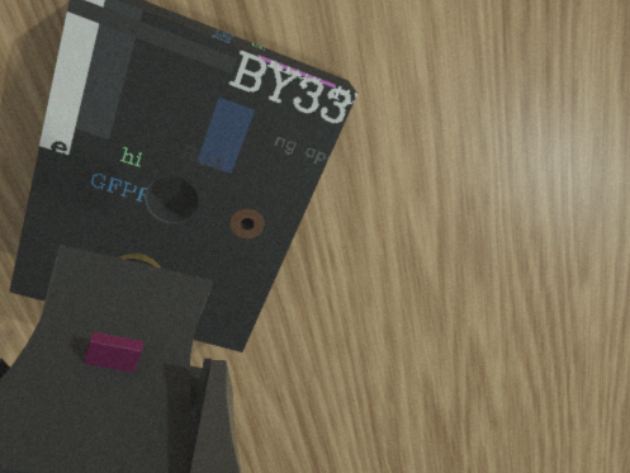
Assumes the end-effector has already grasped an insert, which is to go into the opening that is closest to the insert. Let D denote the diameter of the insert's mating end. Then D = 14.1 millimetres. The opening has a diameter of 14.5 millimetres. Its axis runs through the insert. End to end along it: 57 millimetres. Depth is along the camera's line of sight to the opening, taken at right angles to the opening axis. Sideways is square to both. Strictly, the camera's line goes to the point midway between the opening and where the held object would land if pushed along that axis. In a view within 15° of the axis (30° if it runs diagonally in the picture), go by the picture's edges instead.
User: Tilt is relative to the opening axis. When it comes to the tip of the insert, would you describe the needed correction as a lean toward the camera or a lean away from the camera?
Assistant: Toward
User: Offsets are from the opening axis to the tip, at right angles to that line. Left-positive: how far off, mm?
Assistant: 1.0 mm
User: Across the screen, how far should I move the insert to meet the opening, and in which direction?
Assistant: 1.0 mm to the right
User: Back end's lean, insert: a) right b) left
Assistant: a
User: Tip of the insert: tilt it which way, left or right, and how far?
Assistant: 4° to the right
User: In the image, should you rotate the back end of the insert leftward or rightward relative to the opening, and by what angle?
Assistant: Leftward, 4°
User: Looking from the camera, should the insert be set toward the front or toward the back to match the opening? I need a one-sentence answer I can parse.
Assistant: It should be set toward the front.
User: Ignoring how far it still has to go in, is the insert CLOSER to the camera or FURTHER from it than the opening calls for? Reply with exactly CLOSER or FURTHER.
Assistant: FURTHER
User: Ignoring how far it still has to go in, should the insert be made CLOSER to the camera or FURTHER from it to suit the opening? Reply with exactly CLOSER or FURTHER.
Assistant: CLOSER
